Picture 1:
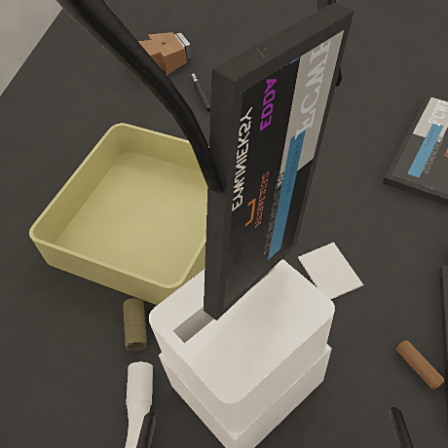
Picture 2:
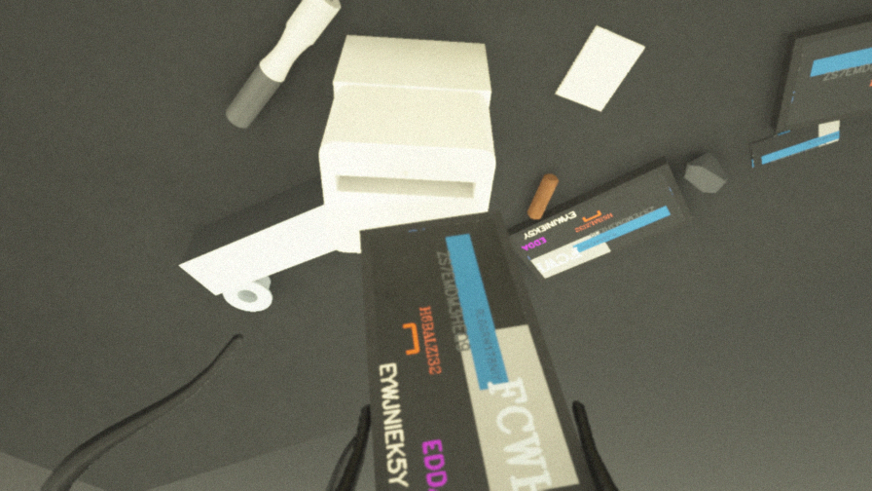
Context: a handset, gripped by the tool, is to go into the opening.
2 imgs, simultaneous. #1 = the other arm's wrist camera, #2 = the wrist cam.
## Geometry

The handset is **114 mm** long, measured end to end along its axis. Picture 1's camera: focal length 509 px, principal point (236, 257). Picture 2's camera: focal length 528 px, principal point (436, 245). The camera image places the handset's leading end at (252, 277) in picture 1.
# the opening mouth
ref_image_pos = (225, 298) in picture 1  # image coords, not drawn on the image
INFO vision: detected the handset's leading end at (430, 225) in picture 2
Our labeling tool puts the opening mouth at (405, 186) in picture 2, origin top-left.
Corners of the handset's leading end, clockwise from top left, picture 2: (359, 229), (499, 208), (499, 222), (362, 242)
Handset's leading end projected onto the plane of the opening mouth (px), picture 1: (252, 294)
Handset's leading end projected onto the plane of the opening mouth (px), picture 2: (430, 201)
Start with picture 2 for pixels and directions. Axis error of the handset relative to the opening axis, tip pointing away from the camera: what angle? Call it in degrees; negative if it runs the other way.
0
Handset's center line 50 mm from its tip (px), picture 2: (450, 325)
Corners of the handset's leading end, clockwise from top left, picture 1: (203, 311), (283, 238), (295, 247), (216, 321)
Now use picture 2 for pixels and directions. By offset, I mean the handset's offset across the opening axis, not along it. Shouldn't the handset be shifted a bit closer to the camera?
Yes
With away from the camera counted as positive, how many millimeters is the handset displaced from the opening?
7.2 mm
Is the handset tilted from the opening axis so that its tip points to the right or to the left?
Left
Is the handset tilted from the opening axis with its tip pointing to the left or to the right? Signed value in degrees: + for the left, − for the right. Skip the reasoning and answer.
+9
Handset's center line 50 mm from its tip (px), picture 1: (264, 198)
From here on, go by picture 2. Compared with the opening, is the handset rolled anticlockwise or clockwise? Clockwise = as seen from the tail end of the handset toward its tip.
Anticlockwise
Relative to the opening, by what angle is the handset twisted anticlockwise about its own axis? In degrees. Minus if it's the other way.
+7
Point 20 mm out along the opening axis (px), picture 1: (222, 276)
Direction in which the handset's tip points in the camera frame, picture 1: [-0.07, 0.63, 0.77]
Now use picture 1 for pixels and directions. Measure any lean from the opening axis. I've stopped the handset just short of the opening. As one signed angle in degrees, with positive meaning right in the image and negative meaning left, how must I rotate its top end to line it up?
-7°
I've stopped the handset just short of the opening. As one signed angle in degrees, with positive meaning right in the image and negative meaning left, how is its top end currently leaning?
7°
